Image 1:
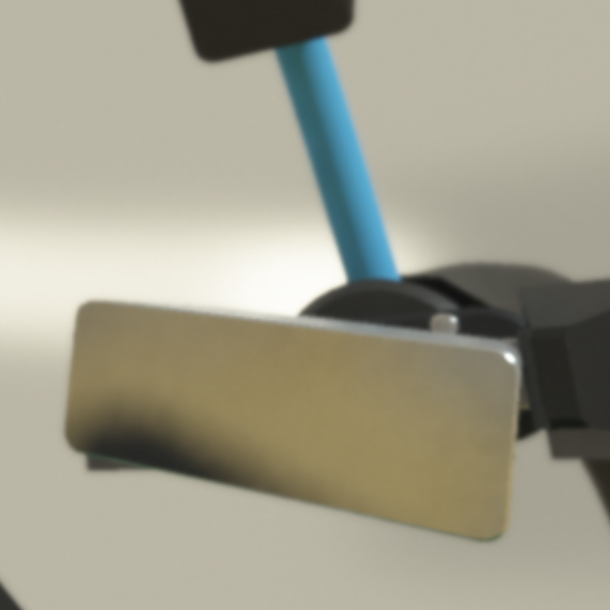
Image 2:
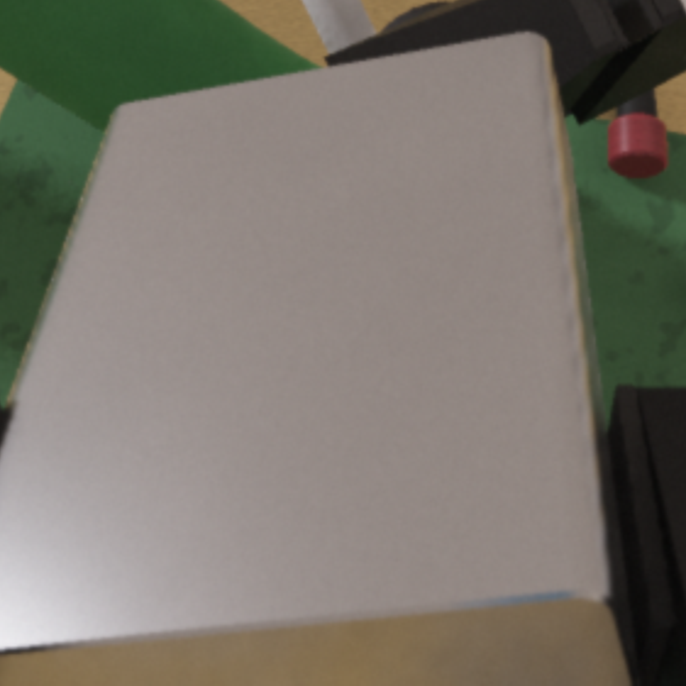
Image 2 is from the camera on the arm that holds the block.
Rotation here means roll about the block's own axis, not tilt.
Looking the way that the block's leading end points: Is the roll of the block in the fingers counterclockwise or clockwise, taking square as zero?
Counterclockwise
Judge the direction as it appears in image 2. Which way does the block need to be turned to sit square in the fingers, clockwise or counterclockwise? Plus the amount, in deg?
13.3° clockwise
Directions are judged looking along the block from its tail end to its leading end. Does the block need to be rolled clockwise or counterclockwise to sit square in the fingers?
Clockwise
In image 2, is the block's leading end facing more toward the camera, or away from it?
Away
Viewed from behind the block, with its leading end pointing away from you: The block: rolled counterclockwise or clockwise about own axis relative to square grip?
Counterclockwise
